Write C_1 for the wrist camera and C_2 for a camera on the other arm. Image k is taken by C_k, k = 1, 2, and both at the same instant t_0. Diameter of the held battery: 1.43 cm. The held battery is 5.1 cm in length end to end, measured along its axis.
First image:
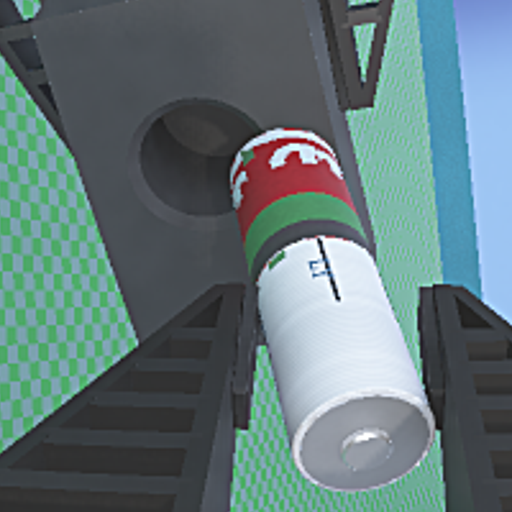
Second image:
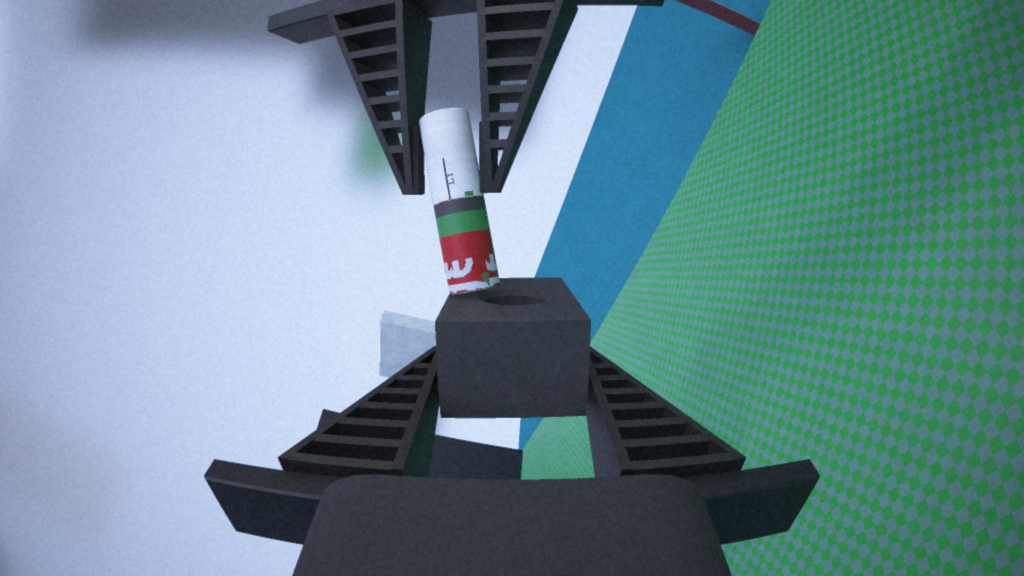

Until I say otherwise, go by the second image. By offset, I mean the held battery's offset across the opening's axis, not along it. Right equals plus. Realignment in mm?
11 mm

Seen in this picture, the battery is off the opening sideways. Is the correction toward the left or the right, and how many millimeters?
Toward the right, 11 mm

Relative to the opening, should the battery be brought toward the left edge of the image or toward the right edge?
It should be brought toward the right edge.

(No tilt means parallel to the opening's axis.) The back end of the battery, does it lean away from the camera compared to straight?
Yes

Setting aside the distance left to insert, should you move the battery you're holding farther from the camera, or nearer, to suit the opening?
Nearer

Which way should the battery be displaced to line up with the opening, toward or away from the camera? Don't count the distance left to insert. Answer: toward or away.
toward

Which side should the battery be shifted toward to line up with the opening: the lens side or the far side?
the lens side

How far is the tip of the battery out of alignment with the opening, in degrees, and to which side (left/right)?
9.9 degrees, right
